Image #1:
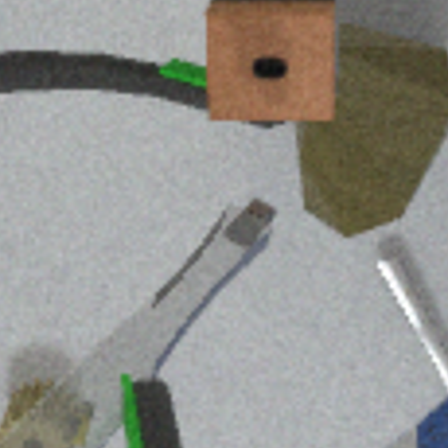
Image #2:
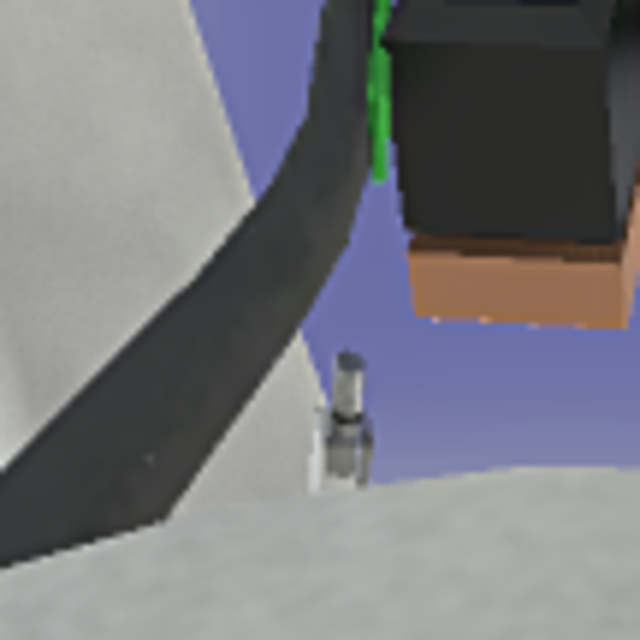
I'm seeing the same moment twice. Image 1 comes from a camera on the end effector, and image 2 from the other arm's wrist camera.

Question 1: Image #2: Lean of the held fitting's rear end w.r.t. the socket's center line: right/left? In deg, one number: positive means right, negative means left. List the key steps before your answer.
Tip at (350, 361)
10 mm back along its center line: (337, 496)
If it were straight, that would be at (365, 470)
The difference has a component of 29.8 px left
At about 14.15 px/mm, that's 29.8 / 14.15 = 2.1 mm
Its rear end leans asin(2.1 / 10) = 12° that way, so its tip points right
=> -12
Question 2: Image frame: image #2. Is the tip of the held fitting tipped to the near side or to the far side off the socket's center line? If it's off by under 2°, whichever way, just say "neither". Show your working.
Tip at (350, 361)
10 mm back along its center line: (337, 496)
If it were straight, that would be at (365, 470)
The difference has a component of 29.6 px to the near side
At about 10.44 px/mm, that's 29.6 / 10.44 = 2.8 mm
Its rear end leans asin(2.8 / 10) = 16° that way, so its tip points to the far side
=> Far side
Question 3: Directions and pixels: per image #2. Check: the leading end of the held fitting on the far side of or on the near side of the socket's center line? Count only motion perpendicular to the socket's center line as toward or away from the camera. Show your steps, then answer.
Image #2: tip at (350, 361), socket at (541, 247)
Image #1: tip at (263, 208), socket at (269, 68)
Let g be the gap along the axis, d the offset away from image #2's camera, and s the offset to the right in image #2
s ≈ -13.9 mm
In image #2 it looks 6.4 mm out along the axis: 0.77 g - 0.64 d - 0.03 s = 6.4
In image #1 it looks 2.9 mm across the axis (right is positive): 1.0 d + 0.07 s = 2.9
Solving: g = 11.0 mm, d = 3.9 mm
=> Far side
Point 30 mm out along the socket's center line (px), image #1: (252, 146)
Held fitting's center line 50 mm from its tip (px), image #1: (65, 431)
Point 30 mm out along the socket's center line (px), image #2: (573, 576)
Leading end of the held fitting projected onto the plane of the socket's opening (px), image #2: (333, 237)
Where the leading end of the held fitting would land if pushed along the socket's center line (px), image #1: (268, 177)
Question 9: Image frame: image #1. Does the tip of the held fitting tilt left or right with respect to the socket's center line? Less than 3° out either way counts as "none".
Right
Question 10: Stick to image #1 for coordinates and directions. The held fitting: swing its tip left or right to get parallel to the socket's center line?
Left
